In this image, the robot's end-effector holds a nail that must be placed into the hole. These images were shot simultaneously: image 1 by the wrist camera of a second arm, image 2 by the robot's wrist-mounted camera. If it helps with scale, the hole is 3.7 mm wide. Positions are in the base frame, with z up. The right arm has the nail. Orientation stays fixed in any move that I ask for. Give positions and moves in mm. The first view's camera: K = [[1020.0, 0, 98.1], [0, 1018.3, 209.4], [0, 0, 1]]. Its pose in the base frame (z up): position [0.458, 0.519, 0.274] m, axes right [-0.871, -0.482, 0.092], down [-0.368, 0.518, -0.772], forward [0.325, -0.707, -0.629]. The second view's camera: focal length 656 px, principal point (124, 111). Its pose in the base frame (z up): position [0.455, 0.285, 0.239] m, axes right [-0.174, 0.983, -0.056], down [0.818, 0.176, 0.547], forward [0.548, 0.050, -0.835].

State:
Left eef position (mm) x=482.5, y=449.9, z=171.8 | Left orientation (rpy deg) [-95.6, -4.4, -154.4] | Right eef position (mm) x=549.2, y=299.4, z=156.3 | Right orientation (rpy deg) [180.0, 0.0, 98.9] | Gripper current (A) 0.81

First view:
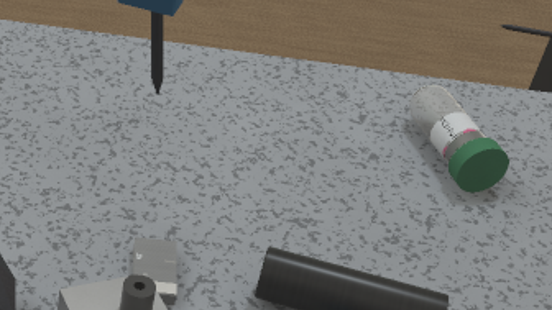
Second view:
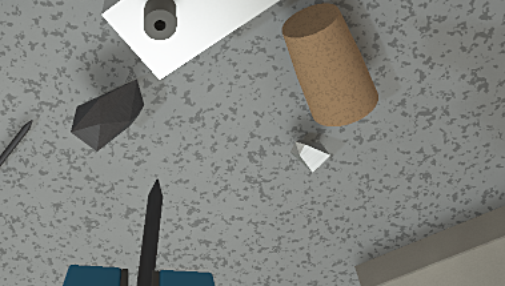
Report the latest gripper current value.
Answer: 0.81 A
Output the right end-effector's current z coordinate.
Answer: 156.3
